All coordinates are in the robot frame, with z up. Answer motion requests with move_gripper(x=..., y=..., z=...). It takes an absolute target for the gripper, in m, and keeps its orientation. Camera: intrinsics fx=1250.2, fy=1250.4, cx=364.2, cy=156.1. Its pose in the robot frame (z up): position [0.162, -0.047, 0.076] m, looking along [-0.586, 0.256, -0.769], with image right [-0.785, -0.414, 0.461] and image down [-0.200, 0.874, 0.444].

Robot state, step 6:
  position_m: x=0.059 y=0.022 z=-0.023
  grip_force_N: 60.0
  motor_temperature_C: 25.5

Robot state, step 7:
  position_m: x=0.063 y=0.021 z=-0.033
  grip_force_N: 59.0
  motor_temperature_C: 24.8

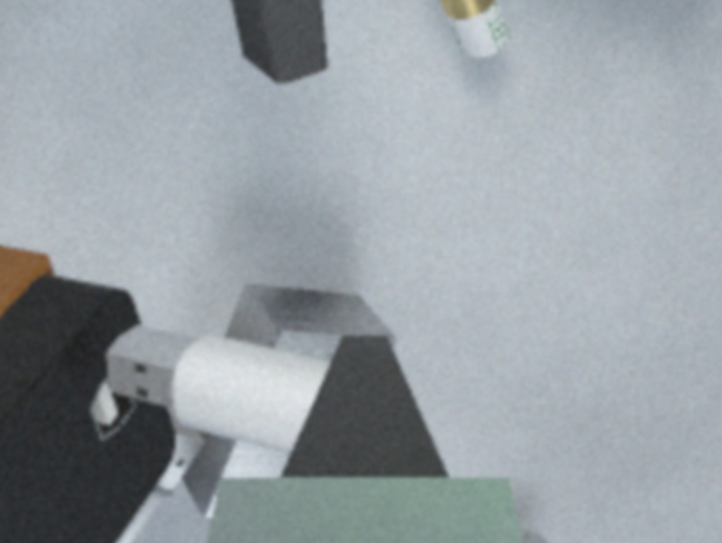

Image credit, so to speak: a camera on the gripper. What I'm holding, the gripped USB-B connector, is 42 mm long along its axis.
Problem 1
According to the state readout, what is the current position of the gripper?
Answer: x=0.063 y=0.021 z=-0.033
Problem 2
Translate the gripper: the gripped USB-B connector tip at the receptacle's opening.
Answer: move_gripper(x=0.060, y=0.030, z=-0.036)
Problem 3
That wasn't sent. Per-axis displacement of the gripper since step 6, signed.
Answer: x=0.004 y=-0.001 z=-0.010
